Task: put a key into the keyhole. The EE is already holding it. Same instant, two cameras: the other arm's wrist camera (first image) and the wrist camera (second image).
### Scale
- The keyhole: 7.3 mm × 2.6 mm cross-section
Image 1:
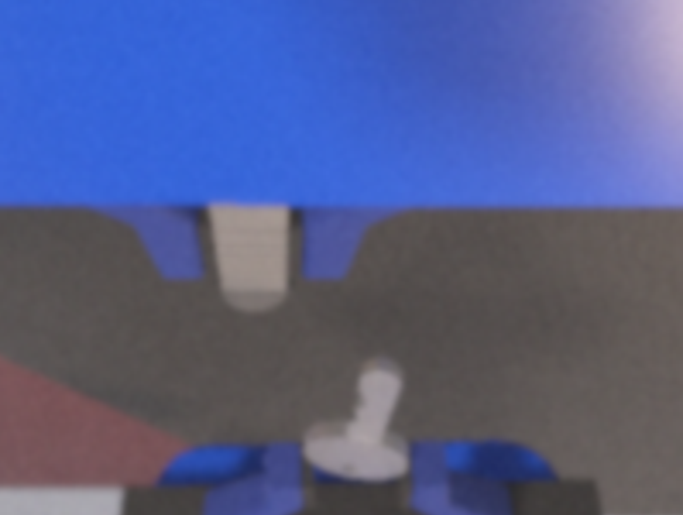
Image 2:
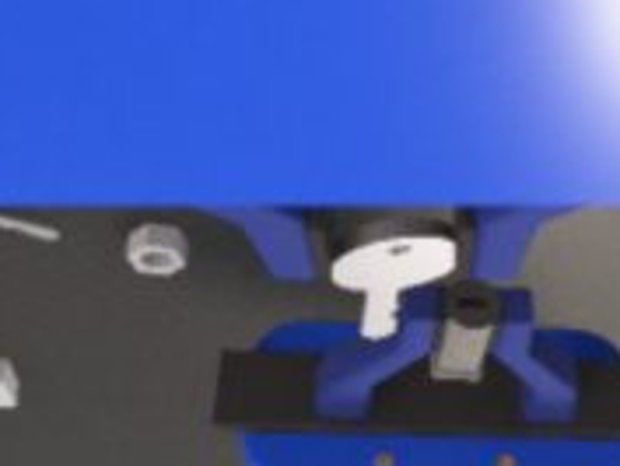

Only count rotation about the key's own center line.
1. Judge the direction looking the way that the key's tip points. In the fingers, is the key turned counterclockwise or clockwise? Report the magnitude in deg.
counterclockwise, 10 degrees

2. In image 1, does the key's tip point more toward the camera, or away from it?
toward
